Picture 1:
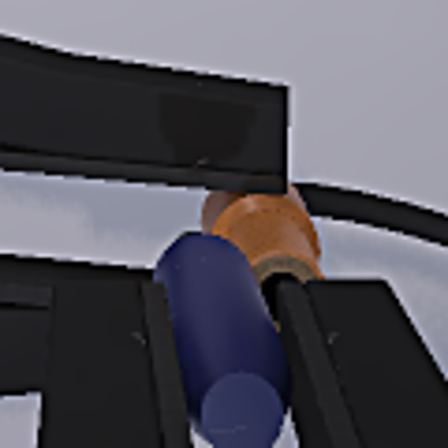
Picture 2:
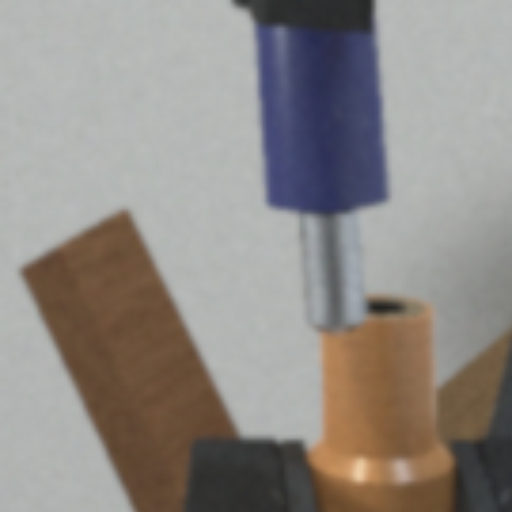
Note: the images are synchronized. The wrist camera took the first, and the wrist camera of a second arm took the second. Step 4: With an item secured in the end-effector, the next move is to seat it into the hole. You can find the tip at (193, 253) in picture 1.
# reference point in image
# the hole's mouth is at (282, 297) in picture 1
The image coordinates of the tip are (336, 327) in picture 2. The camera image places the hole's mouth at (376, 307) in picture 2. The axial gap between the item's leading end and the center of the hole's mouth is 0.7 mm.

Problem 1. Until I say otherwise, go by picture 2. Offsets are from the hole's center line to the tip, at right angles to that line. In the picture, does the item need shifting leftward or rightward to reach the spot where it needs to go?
It needs shifting rightward.
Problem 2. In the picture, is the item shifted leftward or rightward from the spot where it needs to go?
It's shifted leftward.
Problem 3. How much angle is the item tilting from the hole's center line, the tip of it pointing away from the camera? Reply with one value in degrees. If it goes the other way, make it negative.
0.7
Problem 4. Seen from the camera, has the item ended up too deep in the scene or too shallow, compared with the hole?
Too shallow
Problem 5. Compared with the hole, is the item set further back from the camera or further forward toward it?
Further forward
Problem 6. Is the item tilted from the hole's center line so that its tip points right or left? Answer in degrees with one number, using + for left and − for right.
-3.3
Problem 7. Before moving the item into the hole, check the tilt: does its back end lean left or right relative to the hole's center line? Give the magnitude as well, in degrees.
Left, 3.3 degrees
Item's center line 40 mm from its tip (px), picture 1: (238, 403)
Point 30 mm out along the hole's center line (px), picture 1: (332, 430)
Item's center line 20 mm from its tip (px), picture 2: (320, 97)
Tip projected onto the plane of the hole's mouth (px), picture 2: (336, 335)
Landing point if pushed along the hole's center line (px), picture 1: (192, 251)
